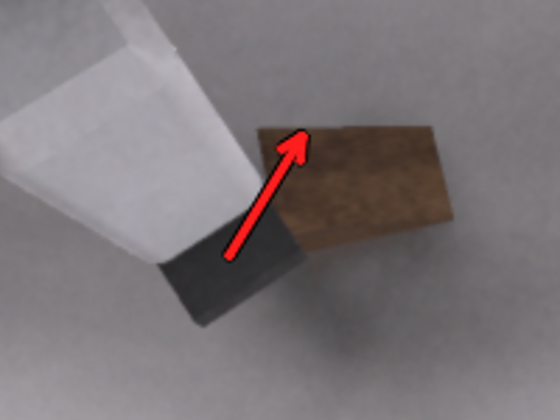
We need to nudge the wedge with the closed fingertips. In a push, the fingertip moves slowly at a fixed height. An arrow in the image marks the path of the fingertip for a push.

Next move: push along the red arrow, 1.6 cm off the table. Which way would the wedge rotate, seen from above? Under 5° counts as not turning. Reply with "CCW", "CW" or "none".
CW
